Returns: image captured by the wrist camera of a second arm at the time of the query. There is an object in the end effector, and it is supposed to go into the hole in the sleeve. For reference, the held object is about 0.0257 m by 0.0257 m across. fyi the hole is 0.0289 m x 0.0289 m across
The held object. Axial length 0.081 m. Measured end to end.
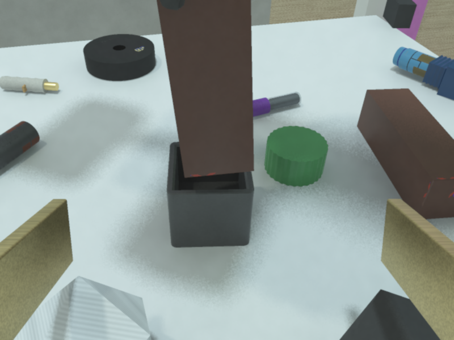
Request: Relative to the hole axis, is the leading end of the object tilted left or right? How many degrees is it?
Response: Right, 5°
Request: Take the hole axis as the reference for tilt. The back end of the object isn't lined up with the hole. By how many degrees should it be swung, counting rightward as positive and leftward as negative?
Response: +5°
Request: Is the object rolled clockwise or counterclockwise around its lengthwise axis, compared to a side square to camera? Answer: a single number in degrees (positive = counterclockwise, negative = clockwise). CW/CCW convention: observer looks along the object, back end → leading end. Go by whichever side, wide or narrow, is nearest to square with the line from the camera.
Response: 1
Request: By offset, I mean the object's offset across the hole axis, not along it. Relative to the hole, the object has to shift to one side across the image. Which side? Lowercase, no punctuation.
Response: left
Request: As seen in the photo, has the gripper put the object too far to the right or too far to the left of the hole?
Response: It has put it too far to the right.
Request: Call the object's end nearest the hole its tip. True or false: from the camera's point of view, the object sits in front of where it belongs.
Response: True
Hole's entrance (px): (209, 165)
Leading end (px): (217, 153)
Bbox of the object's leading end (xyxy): [185, 132, 252, 177]
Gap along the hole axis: 12.2 mm
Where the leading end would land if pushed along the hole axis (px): (216, 177)
